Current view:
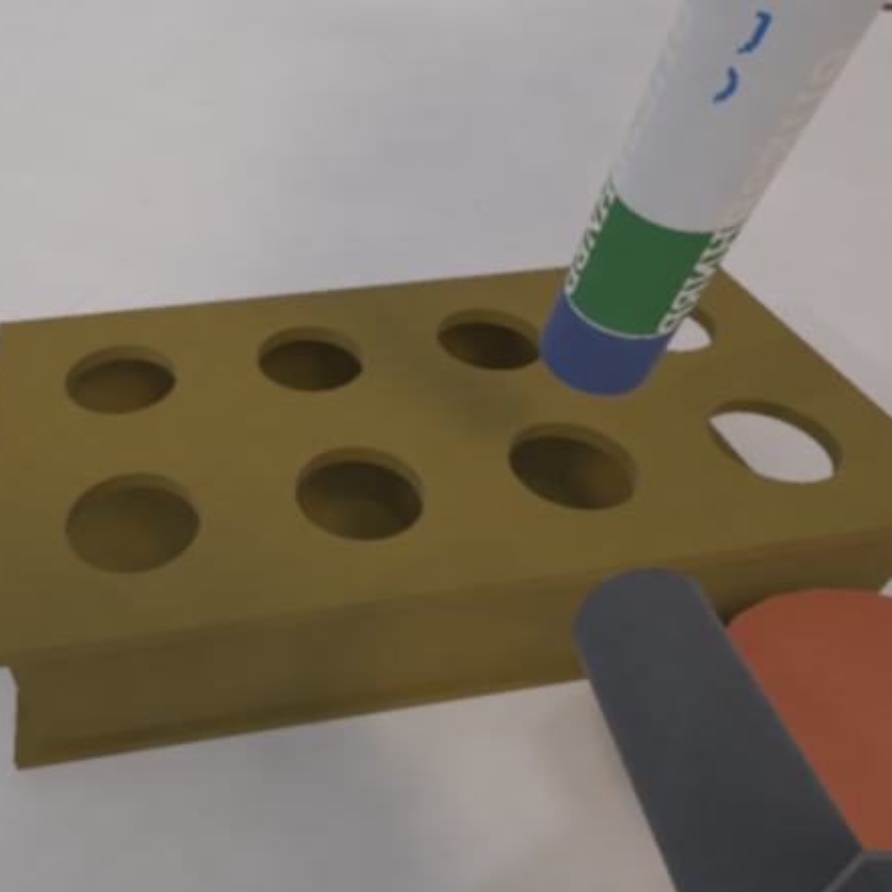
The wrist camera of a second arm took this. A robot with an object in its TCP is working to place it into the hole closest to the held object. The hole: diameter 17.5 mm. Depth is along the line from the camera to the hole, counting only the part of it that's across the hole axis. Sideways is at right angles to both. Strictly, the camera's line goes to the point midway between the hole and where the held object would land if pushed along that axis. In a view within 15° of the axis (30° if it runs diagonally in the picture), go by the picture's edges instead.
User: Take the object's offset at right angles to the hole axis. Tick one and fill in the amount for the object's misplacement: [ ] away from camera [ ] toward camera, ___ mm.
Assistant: Toward camera, 2 mm

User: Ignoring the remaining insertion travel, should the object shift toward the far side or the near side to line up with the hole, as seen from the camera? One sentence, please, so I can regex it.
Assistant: It should shift toward the far side.

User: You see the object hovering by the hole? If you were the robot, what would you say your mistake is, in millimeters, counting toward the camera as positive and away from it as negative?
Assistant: +2 mm

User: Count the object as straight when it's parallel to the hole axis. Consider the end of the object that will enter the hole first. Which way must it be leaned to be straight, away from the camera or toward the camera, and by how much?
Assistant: Toward the camera, 12.4°

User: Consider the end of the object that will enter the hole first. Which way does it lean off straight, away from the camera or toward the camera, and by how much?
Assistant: Away from the camera, 12.4°

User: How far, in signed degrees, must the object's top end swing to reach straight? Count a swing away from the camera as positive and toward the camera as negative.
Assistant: +12.4°

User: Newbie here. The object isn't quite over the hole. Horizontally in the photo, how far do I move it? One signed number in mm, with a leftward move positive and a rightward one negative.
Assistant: -2 mm

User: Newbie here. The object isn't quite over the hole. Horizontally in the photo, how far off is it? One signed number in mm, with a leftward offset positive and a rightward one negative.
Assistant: +2 mm

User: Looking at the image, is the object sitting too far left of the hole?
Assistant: Yes

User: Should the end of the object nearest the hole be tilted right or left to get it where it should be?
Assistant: right

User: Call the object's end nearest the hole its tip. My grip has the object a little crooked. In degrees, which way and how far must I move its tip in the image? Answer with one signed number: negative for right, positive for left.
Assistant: -5.3°

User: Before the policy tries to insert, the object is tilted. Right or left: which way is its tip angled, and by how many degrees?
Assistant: Left, 5.3 degrees
